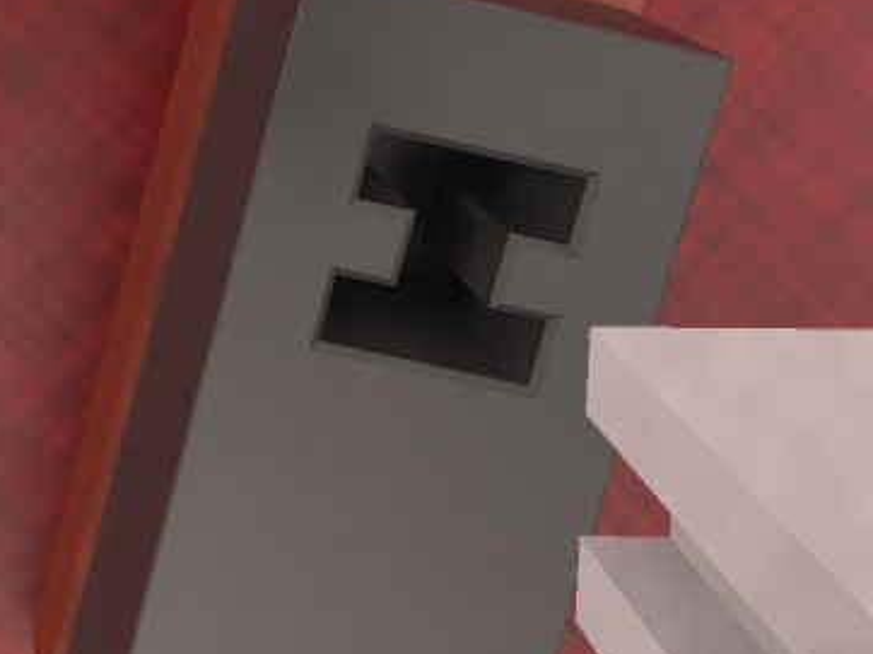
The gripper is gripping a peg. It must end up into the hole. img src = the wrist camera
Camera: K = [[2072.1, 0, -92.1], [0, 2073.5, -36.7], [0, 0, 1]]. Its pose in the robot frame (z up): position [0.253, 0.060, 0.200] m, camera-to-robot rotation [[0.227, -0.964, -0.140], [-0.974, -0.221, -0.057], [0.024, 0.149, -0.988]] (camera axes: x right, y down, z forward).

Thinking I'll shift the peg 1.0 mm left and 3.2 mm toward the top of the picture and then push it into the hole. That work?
No. That move goes the wrong way. Tilt the peg's back end 3 degrees right, pivoting on its tip. Turn it 13 degrees clockwise, as seen from its back end. Shift the peg 1.0 mm left and 3.2 mm toward the bottom of the picture. Then guide it straight in.

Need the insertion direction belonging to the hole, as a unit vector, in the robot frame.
[0.00, 0.00, -1.00]

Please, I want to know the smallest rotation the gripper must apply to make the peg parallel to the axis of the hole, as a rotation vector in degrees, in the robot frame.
[3, 0, 0]
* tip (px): [737, 476]
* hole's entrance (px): [455, 262]
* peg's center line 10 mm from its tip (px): [809, 550]
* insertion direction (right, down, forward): [-0.02, -0.15, 0.99]
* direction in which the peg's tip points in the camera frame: [0.02, -0.14, 0.99]
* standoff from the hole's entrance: 52.5 mm
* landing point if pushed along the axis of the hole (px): [469, 224]
